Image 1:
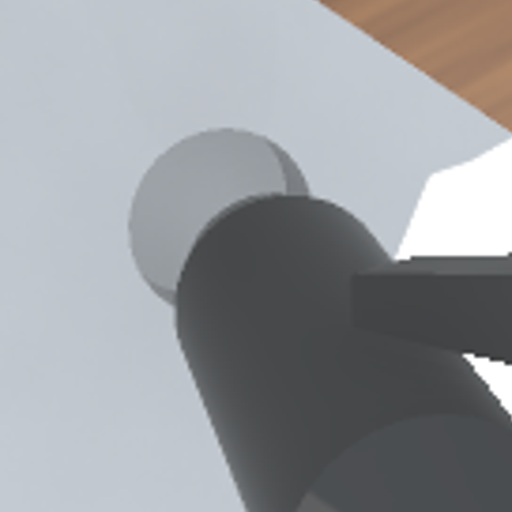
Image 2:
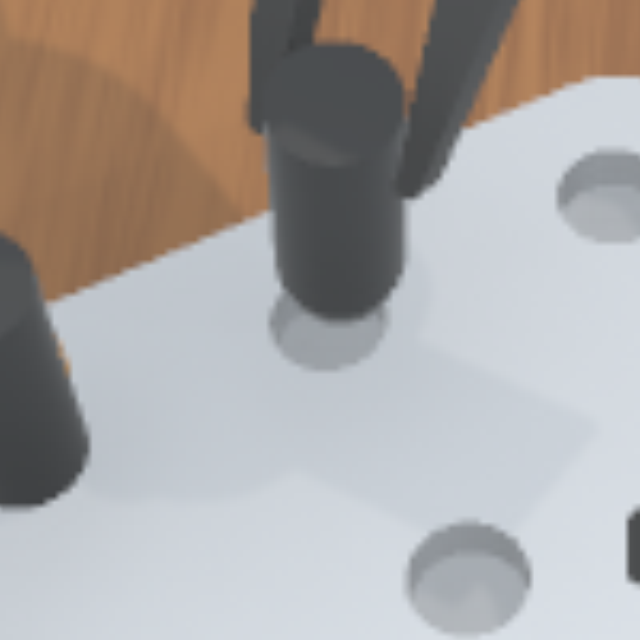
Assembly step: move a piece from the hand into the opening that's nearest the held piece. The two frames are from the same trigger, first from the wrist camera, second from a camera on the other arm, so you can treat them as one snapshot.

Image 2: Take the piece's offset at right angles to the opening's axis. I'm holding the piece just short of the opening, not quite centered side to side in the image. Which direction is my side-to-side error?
Rightward.

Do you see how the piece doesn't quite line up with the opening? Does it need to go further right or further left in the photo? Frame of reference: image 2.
It needs to go further left.

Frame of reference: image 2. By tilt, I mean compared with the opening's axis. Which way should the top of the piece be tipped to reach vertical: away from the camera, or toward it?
away

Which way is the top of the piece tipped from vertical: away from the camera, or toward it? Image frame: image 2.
toward

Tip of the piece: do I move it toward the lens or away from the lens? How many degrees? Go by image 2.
Toward the lens, 7°

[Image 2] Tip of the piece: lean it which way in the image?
Right

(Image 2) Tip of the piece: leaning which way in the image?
Left
